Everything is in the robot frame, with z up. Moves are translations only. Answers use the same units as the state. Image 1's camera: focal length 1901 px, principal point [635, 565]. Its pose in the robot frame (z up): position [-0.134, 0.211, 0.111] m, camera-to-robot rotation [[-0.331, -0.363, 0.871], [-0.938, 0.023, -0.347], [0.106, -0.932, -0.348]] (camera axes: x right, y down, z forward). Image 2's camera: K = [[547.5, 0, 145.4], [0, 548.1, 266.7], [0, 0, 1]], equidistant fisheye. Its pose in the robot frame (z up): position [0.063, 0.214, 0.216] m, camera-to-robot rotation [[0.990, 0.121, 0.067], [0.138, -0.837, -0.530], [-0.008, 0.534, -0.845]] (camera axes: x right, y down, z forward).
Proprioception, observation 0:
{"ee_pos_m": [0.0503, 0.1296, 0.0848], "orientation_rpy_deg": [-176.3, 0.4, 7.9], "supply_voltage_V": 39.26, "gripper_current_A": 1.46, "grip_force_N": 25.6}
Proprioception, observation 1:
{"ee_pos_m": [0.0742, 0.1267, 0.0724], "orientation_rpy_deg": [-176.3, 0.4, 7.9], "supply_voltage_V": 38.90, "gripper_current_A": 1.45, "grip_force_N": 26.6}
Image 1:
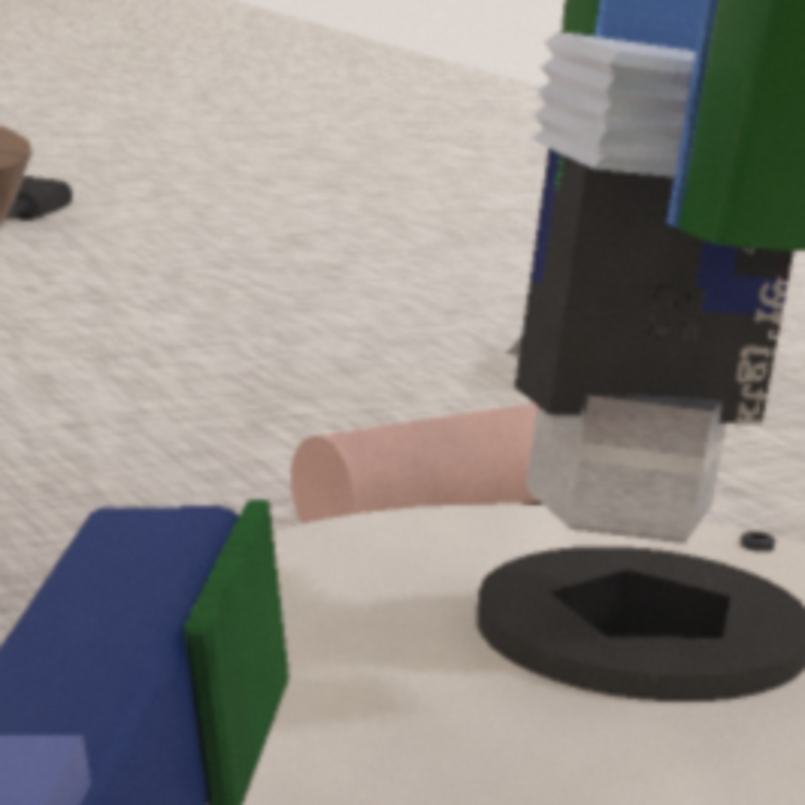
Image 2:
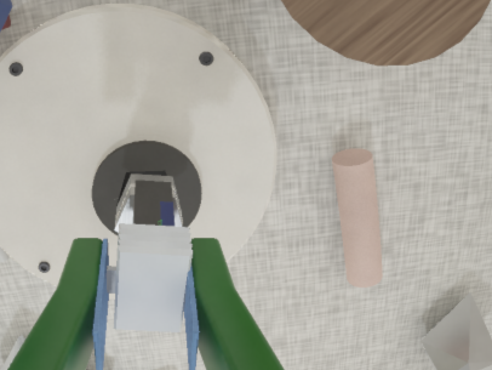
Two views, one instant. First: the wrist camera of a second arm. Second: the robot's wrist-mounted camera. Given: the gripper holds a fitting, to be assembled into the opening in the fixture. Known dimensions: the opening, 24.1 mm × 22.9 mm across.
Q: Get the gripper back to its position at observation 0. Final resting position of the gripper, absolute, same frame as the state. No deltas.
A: [0.0503, 0.1296, 0.0848]

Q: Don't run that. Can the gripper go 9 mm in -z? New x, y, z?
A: [0.0742, 0.1267, 0.0634]
